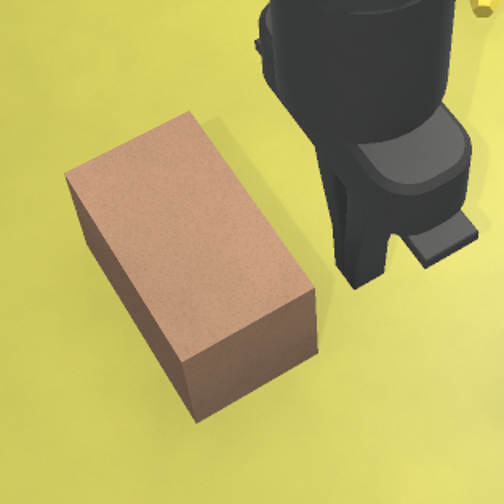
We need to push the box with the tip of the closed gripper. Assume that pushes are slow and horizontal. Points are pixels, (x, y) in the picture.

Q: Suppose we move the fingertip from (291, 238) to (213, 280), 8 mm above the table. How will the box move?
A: It slides along with almost no turn.

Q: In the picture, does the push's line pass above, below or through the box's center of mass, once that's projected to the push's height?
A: Through it

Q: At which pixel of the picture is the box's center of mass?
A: (192, 264)

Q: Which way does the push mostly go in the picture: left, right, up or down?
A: left
